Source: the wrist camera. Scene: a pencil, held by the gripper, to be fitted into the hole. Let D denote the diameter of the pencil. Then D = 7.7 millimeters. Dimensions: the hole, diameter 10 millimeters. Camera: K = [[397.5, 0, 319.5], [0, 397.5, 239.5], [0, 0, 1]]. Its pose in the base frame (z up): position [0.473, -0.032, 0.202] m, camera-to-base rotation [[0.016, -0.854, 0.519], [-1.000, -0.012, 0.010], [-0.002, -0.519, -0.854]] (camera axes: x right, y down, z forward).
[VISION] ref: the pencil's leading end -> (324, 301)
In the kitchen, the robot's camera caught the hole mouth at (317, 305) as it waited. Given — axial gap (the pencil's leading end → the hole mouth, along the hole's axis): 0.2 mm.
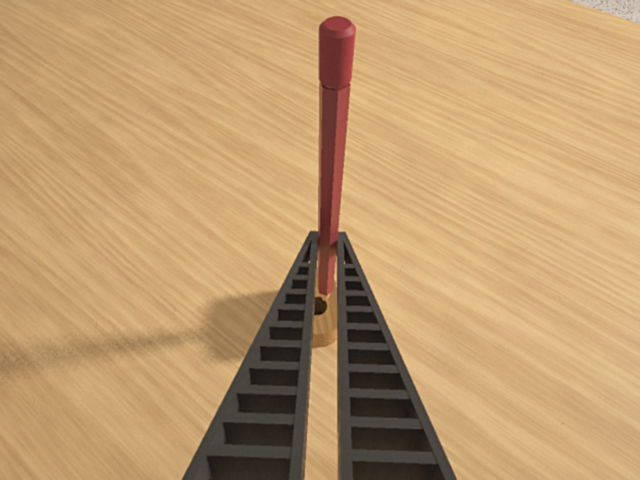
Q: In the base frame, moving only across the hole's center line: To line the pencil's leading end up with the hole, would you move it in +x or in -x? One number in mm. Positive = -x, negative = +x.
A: 2.1
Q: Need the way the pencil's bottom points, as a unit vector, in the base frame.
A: [-0.04, 0.01, -1.00]
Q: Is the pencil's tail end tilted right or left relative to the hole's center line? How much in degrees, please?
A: 1° right
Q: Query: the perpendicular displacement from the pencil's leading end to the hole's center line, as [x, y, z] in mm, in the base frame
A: [-2.1, 3.6, 0.0]
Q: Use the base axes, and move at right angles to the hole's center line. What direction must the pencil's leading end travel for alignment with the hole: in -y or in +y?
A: +y
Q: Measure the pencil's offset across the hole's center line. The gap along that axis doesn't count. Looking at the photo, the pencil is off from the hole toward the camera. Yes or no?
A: No
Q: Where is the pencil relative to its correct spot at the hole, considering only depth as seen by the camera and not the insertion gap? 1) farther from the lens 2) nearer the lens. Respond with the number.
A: 1
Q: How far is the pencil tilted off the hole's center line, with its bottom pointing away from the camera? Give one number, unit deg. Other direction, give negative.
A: -2
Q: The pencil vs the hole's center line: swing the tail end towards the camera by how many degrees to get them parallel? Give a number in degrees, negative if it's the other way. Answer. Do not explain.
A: 2
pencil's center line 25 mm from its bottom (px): (325, 277)
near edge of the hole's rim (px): (317, 315)
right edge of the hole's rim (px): (327, 305)
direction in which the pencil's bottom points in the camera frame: [-0.01, 0.56, 0.83]
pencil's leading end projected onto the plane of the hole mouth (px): (324, 301)
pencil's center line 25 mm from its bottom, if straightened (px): (325, 279)
